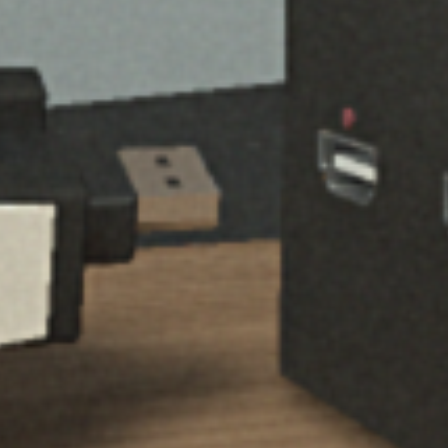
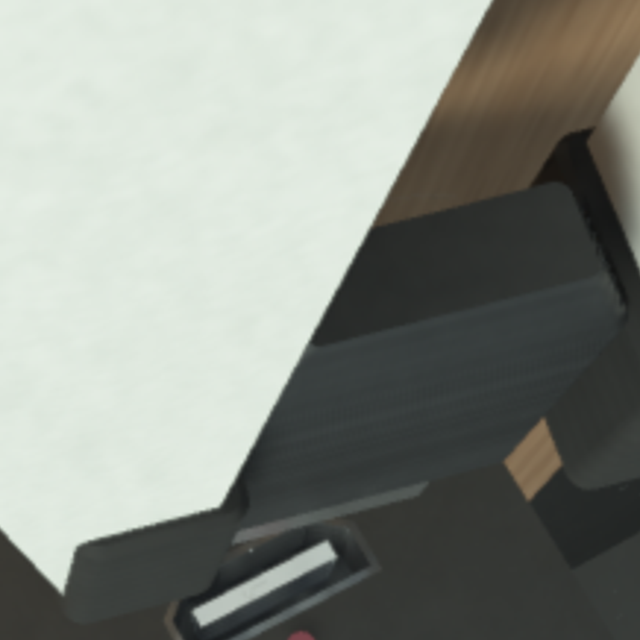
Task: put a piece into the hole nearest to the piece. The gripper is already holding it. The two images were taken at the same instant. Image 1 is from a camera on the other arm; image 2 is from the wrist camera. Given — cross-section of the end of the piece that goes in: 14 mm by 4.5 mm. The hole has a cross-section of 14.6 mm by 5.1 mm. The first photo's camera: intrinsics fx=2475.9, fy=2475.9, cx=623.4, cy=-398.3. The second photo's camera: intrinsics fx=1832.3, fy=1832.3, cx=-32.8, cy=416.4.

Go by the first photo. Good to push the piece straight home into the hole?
Not yet. Tilt the piece's back end 7° to the near side, pivoting on its tip. Turn it 11° counterclockwise, as seen from its back end. Move the piece 1.2 mm toward the top of the picture and 3.8 mm to the near side. Then slide it straight in.
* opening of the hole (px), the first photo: (348, 168)
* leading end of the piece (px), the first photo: (206, 190)
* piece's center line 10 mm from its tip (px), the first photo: (111, 194)
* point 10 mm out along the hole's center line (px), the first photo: (259, 175)
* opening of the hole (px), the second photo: (264, 581)
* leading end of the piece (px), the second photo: (305, 491)
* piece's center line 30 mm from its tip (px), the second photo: (406, 319)
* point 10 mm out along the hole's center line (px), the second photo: (269, 553)
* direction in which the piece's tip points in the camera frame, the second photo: [0.00, 0.33, 0.94]
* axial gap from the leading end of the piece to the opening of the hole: 14.6 mm
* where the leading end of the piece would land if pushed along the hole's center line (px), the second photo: (295, 538)
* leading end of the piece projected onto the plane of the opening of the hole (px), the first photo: (335, 180)
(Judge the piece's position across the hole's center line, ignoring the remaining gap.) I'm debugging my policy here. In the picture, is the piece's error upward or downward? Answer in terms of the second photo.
Upward
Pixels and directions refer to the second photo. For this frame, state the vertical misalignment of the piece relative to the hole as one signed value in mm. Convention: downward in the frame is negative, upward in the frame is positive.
+3.2 mm
